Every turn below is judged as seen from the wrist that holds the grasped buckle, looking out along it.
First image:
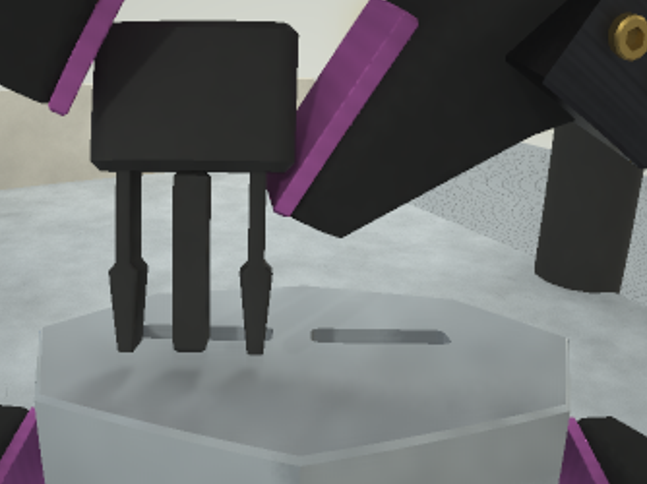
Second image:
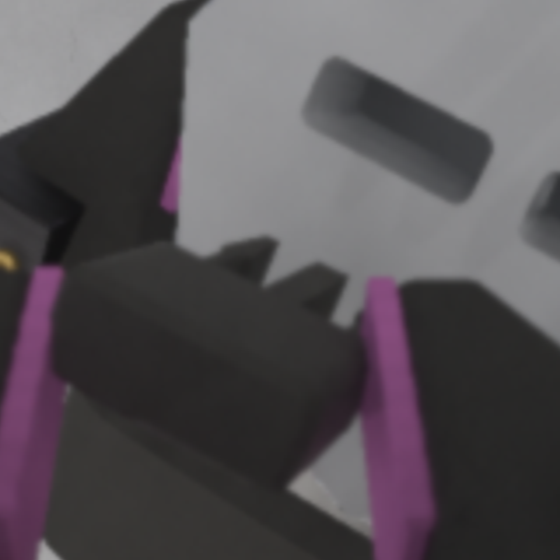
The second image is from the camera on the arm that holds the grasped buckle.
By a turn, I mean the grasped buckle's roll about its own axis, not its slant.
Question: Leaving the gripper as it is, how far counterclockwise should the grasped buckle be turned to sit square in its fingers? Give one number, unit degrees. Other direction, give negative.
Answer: +20
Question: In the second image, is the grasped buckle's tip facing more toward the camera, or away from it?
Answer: Away
